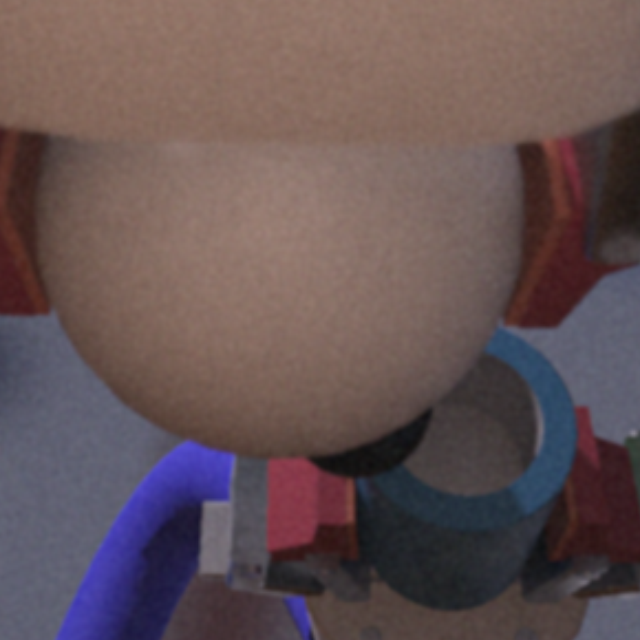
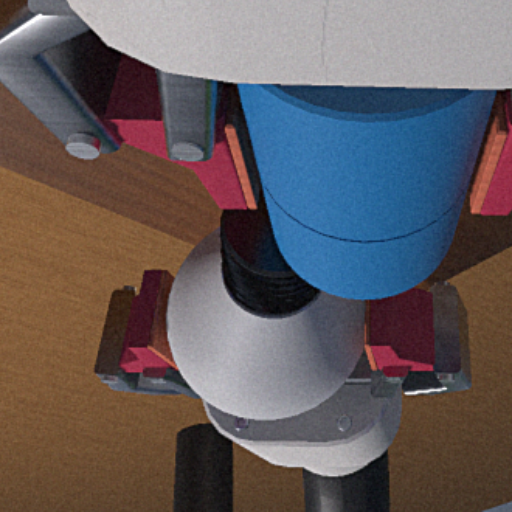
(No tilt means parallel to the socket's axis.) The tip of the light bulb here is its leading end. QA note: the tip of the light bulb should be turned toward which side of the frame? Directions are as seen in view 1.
Left
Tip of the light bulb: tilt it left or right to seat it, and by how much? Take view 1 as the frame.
Left by 8.2°
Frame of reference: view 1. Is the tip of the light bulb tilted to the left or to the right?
The tip is tilted to the right.
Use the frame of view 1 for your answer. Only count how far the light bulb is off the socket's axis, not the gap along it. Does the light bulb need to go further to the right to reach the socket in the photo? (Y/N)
Y
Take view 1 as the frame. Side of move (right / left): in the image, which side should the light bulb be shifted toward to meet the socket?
Right
